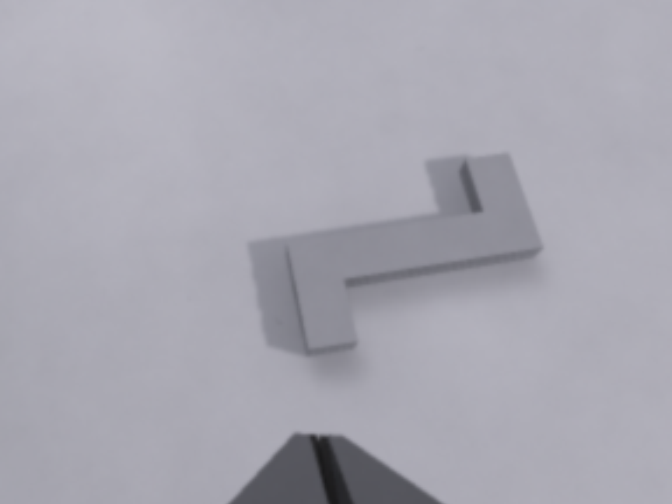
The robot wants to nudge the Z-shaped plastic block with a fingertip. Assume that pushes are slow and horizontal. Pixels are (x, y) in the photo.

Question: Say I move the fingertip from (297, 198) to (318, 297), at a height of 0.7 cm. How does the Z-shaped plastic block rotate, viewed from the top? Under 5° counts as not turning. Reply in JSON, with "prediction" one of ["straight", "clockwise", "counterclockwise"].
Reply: {"prediction": "counterclockwise"}
